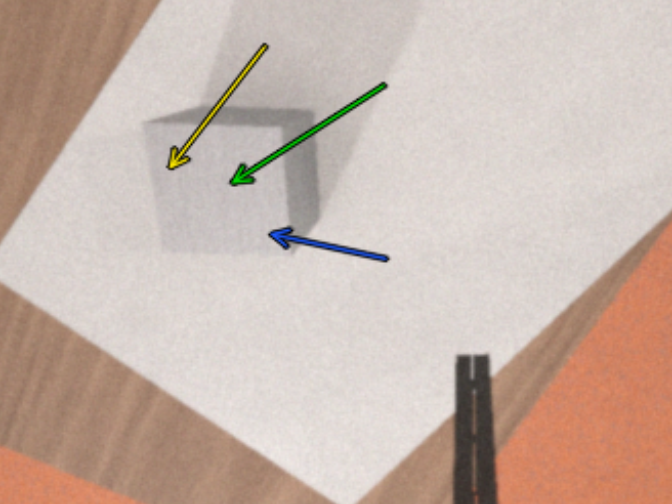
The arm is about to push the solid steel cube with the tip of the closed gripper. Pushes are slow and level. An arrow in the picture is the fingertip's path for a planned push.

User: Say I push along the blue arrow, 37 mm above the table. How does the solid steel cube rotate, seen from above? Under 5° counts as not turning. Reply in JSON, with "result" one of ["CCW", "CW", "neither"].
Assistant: {"result": "CW"}
